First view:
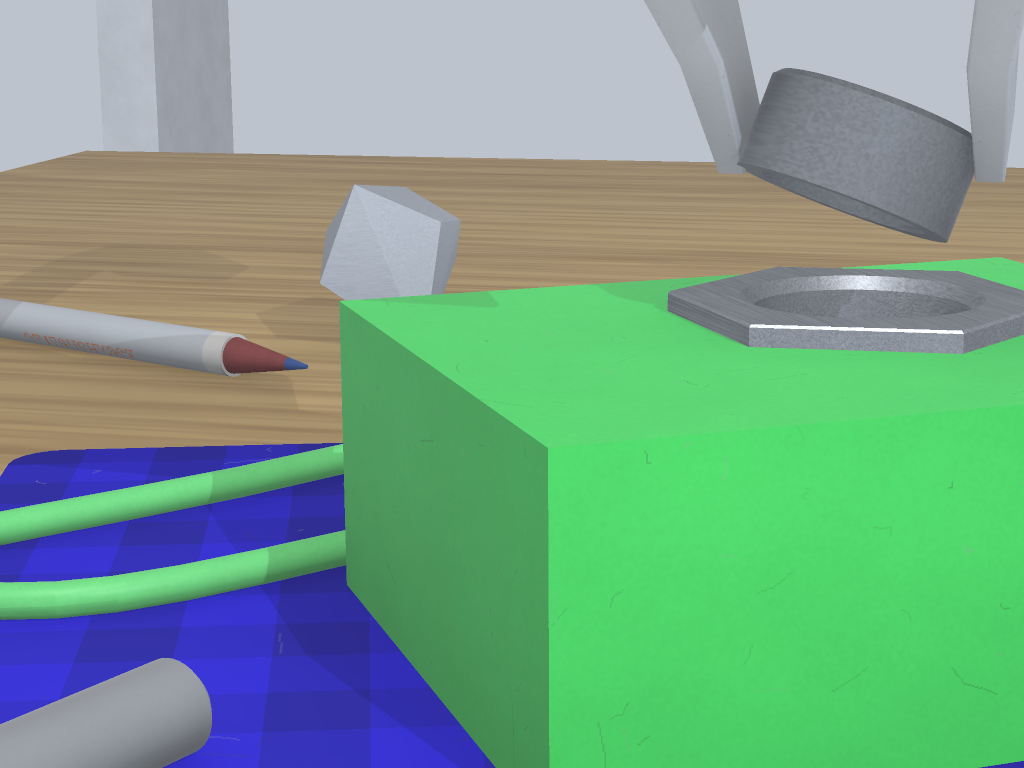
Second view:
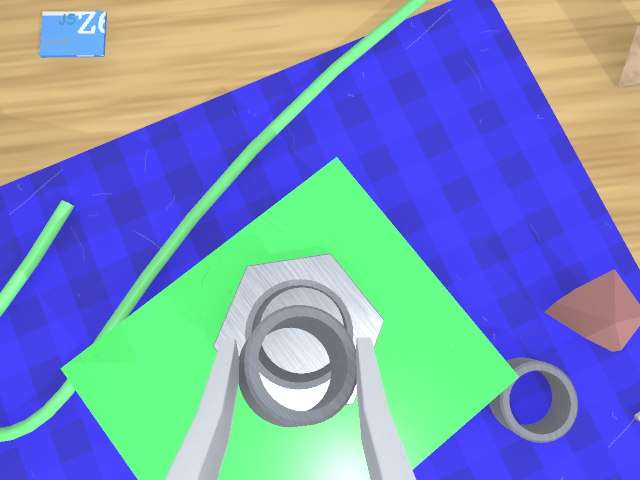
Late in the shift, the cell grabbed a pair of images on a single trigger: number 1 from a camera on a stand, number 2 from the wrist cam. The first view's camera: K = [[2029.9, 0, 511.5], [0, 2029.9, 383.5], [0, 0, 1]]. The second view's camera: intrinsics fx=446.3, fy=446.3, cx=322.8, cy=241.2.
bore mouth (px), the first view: (861, 295)
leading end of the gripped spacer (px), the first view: (841, 203)
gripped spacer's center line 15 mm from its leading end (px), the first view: (878, 109)
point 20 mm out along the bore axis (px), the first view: (865, 168)
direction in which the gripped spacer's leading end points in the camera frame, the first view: [-0.36, 0.93, 0.06]
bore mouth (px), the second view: (299, 333)
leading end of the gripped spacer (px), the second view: (291, 369)
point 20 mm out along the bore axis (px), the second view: (296, 337)
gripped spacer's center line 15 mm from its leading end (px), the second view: (303, 362)
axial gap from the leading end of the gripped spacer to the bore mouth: 15.8 mm
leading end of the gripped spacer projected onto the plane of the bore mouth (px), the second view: (294, 362)
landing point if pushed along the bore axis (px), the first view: (838, 306)

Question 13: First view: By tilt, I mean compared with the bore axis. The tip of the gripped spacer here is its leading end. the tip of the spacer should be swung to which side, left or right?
right

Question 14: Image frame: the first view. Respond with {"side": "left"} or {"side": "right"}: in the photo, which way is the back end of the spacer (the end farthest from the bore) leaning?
{"side": "right"}

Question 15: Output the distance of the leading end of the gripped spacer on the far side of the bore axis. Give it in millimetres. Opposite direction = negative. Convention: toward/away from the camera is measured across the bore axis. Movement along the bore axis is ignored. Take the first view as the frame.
-9.6

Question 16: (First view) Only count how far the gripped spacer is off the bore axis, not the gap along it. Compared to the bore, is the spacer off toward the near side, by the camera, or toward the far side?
Toward the near side, 9.6 mm.

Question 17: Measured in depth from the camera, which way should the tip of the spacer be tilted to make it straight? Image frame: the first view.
Away from the camera

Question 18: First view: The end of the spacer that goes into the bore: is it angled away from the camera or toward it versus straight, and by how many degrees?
Toward the camera, 12°

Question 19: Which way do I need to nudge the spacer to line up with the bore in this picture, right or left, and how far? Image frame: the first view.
Right, 3.5 mm

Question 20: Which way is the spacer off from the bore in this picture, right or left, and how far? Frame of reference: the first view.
Left, 3.5 mm
